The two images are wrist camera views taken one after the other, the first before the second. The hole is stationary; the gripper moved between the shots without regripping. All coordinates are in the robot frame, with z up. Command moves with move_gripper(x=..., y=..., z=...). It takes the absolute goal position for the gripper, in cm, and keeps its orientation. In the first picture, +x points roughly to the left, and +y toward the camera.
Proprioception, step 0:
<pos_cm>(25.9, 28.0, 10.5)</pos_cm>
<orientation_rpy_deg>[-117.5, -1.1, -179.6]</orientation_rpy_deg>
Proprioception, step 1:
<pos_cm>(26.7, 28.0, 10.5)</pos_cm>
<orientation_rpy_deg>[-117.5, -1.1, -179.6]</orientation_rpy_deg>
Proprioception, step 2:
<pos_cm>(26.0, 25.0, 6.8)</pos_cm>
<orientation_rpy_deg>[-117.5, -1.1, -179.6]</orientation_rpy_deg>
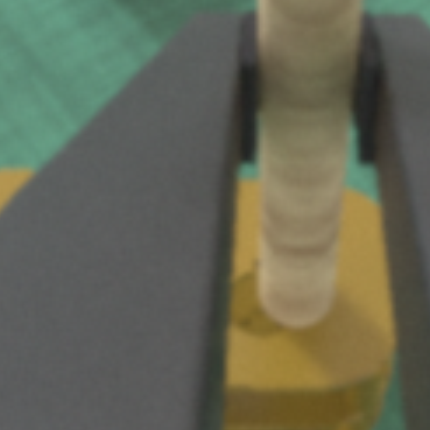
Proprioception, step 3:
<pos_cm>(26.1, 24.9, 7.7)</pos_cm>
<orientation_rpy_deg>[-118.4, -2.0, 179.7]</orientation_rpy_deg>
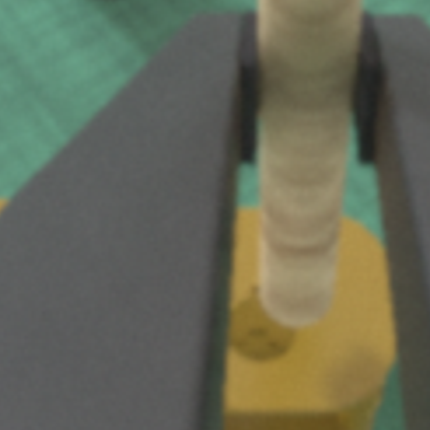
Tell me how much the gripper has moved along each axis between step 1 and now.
(-0.6, -3.1, -2.8)
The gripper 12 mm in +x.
move_gripper(x=27.3, y=24.9, z=7.7)
